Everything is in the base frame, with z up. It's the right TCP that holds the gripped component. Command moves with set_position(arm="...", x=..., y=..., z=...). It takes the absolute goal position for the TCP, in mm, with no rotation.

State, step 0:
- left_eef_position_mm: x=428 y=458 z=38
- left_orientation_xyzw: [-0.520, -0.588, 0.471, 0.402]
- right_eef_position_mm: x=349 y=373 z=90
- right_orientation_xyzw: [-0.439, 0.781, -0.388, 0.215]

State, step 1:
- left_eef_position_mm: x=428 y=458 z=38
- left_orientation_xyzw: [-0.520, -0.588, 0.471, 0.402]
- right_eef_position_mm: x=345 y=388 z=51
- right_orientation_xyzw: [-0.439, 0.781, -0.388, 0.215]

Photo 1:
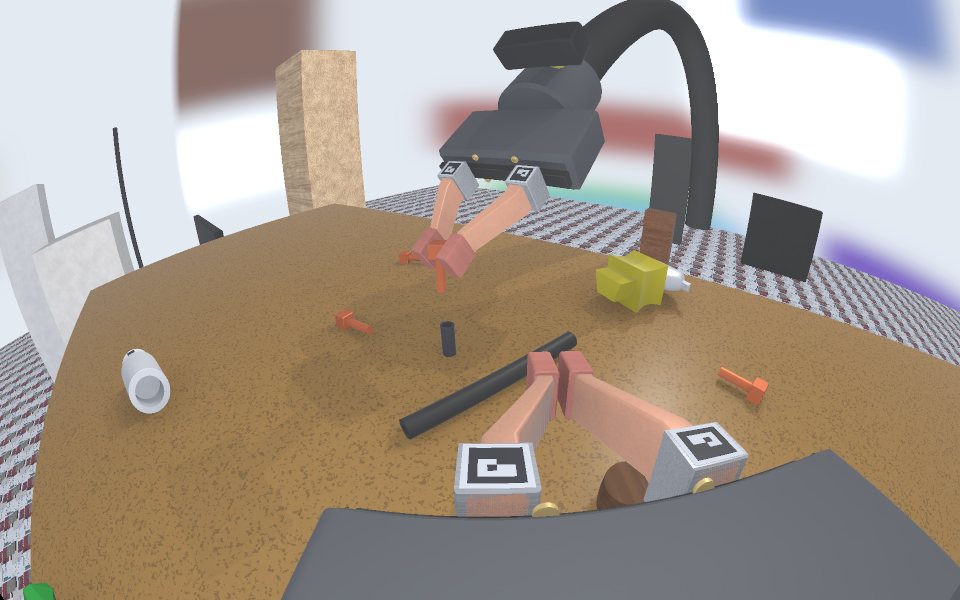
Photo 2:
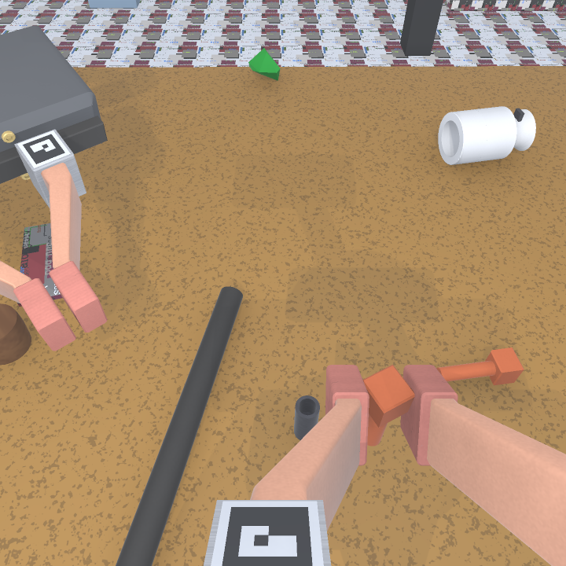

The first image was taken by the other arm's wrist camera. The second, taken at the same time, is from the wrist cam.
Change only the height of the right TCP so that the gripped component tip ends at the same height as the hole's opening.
set_position(arm="right", x=345, y=388, z=40)
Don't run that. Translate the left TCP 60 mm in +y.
set_position(arm="left", x=428, y=518, z=38)
